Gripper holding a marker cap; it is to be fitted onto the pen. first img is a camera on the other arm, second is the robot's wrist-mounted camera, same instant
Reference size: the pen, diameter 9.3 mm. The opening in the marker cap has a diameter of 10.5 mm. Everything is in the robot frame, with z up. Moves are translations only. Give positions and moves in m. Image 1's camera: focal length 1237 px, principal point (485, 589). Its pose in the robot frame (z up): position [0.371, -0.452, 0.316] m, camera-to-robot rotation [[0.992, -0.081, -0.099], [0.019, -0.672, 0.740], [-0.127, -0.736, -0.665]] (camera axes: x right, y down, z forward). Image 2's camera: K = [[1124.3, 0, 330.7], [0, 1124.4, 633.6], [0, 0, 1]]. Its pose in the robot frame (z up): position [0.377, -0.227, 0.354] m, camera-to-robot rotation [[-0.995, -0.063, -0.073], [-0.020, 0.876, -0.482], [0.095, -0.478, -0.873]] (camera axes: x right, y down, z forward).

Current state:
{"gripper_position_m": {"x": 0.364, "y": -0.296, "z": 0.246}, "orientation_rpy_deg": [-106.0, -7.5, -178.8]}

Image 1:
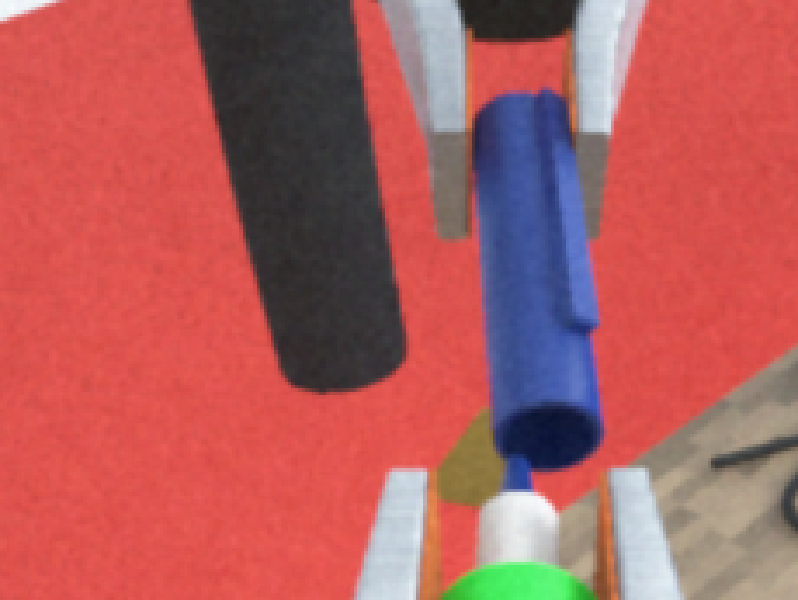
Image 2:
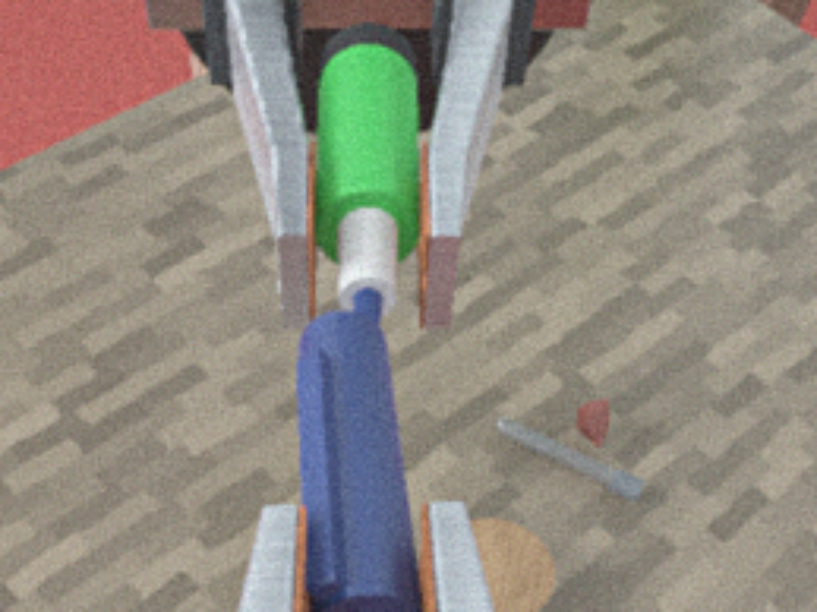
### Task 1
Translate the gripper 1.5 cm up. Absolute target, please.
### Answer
{"x": 0.364, "y": -0.296, "z": 0.261}
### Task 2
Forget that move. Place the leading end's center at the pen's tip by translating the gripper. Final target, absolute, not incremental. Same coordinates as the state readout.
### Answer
{"x": 0.360, "y": -0.298, "z": 0.244}
